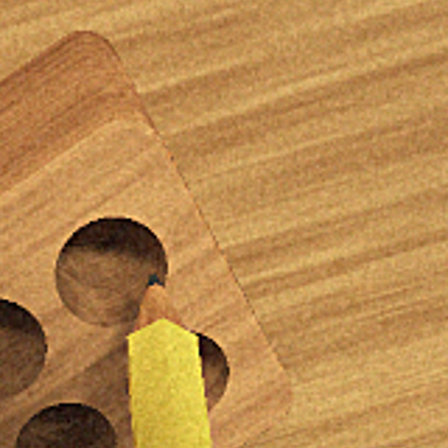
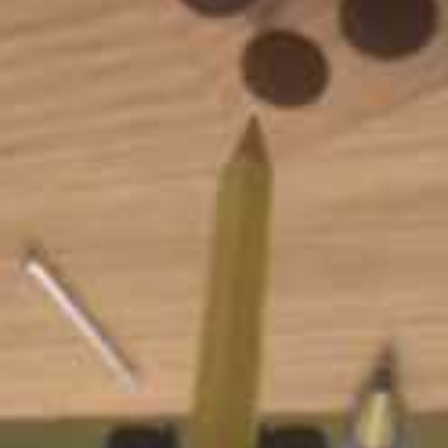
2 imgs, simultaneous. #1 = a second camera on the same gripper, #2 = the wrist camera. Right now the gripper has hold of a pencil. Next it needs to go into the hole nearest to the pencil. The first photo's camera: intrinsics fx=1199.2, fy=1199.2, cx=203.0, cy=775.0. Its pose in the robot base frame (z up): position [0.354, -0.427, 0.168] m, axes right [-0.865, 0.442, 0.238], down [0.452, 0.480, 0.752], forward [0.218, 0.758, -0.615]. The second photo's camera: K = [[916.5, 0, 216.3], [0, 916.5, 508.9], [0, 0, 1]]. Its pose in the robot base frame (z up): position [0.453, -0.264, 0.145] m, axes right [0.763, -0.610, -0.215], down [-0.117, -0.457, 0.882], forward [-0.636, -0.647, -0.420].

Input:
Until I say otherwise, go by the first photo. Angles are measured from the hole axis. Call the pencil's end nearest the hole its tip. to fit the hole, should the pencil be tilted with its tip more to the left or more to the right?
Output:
left
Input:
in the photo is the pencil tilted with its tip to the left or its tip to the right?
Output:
right
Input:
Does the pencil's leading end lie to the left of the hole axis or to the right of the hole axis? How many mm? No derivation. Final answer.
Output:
5.1 mm right
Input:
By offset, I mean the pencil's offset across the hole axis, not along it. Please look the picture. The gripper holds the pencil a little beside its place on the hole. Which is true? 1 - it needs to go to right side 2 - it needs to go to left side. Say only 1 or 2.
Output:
2
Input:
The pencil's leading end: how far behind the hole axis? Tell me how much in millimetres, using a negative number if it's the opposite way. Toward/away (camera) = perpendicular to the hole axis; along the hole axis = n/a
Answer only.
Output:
-1.5
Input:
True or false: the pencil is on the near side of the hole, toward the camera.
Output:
True
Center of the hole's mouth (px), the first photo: (111, 273)
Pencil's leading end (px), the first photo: (153, 276)
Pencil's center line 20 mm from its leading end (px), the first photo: (163, 369)
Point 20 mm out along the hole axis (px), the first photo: (141, 349)
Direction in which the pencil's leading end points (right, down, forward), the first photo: [-0.09, -0.82, 0.57]
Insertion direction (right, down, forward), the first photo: [-0.24, -0.75, 0.61]
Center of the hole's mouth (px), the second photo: (284, 71)
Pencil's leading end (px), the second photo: (254, 117)
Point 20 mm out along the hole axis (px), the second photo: (262, 153)
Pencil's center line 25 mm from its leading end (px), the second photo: (244, 215)
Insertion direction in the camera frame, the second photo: [0.21, -0.88, 0.42]
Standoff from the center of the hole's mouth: 7.8 mm
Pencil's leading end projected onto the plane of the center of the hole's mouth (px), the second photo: (262, 86)
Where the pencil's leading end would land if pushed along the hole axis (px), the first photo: (141, 248)
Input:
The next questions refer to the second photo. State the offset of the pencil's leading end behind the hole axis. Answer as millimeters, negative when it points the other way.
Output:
4.5
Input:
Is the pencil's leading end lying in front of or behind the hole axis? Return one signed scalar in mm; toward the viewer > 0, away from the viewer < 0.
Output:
-4.5
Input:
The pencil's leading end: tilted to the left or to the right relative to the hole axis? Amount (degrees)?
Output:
7° left
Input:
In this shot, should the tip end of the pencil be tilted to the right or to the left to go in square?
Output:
It should be tilted to the right.
